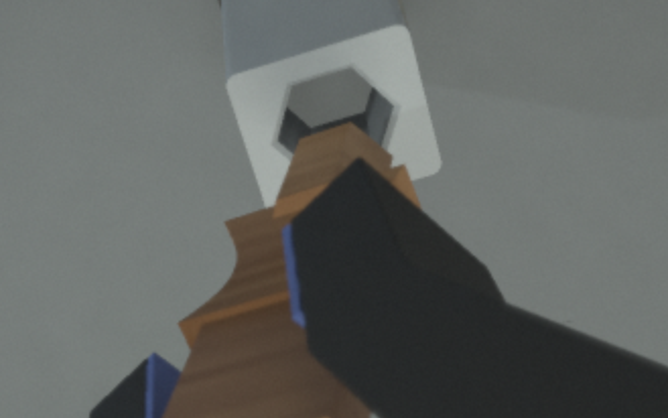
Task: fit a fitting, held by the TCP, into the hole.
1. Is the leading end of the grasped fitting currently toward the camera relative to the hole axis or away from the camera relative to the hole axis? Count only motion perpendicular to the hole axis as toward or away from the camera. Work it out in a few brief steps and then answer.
Tip at [342, 170], hole at [335, 125]
Gap along the axis ≈ 9.2 mm
Pushed straight in, it lands at [336, 141]
Its miss has a component of 15.2 px away from the camera
Scale that way ≈ 6.71 px/mm
Offset = 15.2 / 6.71 = 2.3 mm
=> Away
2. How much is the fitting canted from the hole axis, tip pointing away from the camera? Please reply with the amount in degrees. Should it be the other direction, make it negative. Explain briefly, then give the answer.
Tip at [342, 170]
50 mm back along its center line: [284, 358]
If it were straight, that would be at [387, 383]
The difference has a component of 39.5 px toward the camera
At about 8.09 px/mm, that's 39.5 / 8.09 = 4.9 mm
Its rear end leans asin(4.9 / 50) = 6° that way, so its tip points away from the camera
=> +6
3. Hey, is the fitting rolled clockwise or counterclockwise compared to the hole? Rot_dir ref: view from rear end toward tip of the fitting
Counterclockwise
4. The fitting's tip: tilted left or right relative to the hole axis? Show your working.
Tip at [342, 170]
50 mm back along its center line: [284, 358]
If it were straight, that would be at [387, 383]
The difference has a component of 94.9 px left
At about 9.81 px/mm, that's 94.9 / 9.81 = 9.7 mm
Its rear end leans asin(9.7 / 50) = 11° that way, so its tip points right
=> Right
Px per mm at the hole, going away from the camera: 6.8
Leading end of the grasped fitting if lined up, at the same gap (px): [341, 154]
